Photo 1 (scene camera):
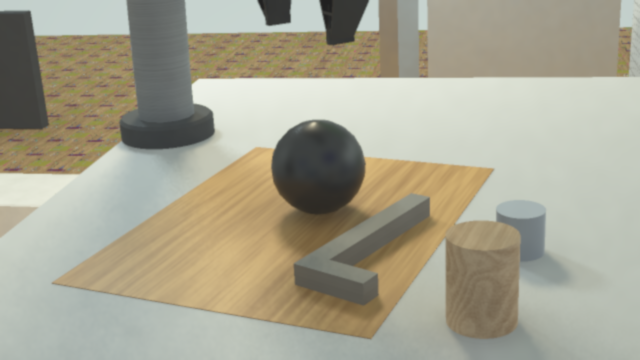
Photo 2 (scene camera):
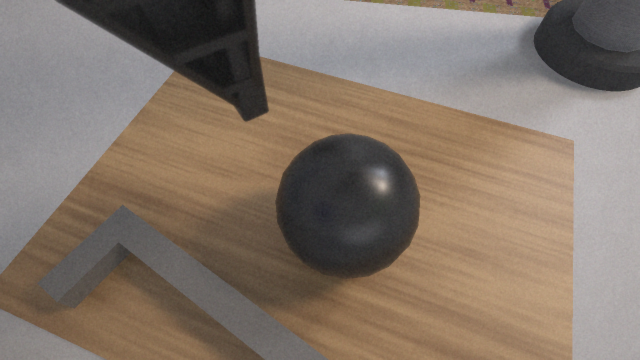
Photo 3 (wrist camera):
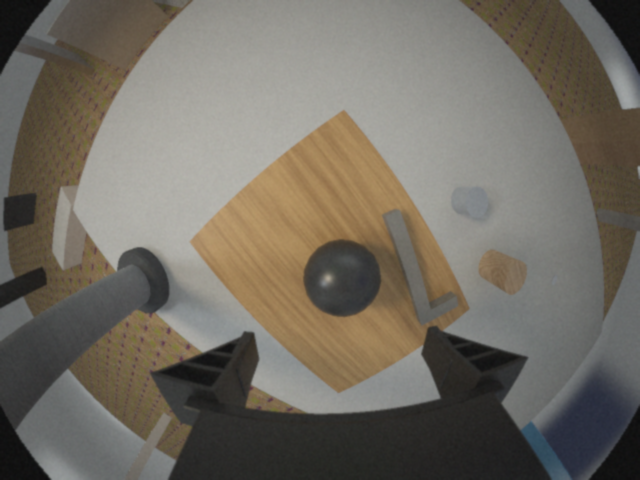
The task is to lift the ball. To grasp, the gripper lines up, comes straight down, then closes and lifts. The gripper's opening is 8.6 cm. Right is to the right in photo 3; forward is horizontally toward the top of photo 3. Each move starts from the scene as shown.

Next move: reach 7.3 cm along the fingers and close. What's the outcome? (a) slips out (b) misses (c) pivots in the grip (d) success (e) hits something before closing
a

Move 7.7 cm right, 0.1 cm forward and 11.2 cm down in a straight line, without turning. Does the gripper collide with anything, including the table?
Yes.

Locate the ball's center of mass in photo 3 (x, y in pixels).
(342, 278)

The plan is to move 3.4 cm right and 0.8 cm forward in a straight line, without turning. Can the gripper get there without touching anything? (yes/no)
yes

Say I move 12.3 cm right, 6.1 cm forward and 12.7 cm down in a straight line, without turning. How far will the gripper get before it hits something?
About 15.1 cm
